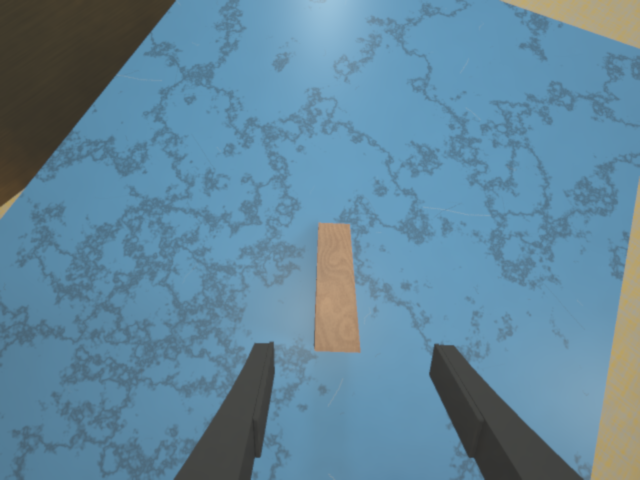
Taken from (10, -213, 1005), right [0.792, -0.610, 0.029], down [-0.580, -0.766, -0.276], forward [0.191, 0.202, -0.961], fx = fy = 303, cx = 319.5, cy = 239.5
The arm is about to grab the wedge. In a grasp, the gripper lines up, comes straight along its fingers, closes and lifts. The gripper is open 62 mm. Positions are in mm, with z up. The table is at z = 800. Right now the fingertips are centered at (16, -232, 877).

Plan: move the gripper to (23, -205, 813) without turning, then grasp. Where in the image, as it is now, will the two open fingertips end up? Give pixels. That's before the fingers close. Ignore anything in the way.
(269, 302) and (369, 304)

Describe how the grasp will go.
It's held firmly, and lifts cleanly.

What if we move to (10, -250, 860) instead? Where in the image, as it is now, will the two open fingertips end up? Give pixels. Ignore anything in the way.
(292, 397) and (435, 398)

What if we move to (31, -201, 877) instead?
(262, 272) and (407, 274)

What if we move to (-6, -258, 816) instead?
(282, 411) and (392, 411)

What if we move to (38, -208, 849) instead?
(289, 284) and (409, 286)
